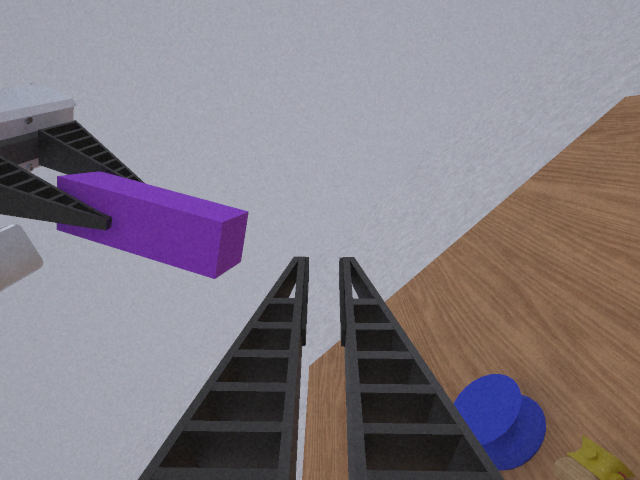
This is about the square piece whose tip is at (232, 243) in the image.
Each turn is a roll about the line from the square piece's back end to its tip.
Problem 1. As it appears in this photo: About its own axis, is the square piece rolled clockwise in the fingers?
yes
